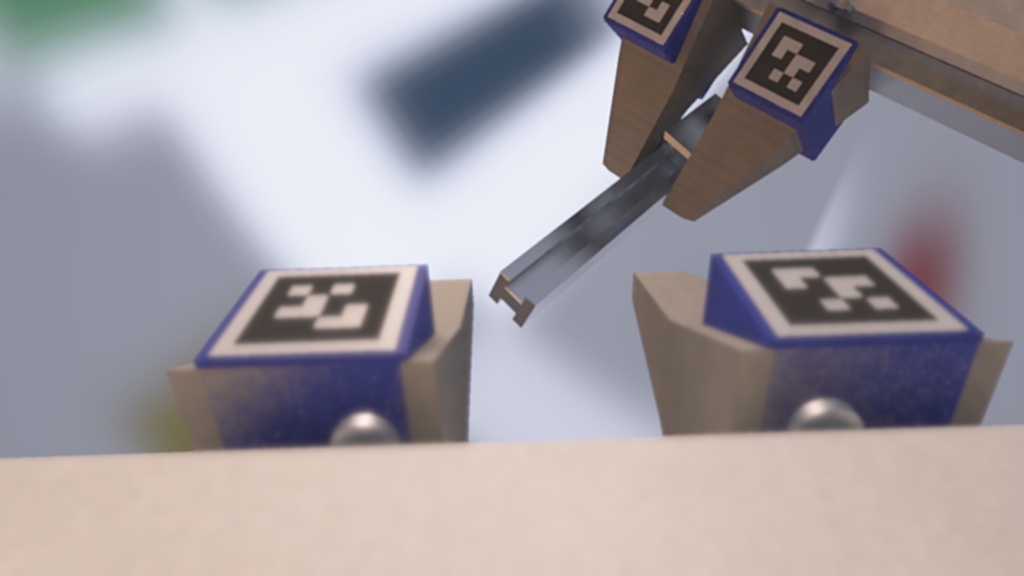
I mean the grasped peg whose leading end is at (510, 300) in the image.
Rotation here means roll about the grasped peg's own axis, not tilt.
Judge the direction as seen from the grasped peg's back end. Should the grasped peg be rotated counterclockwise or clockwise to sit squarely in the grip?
Clockwise
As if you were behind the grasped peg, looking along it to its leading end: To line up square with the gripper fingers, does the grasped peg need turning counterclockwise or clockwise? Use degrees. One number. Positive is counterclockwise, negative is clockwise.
-14.4
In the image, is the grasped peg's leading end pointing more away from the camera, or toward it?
Toward
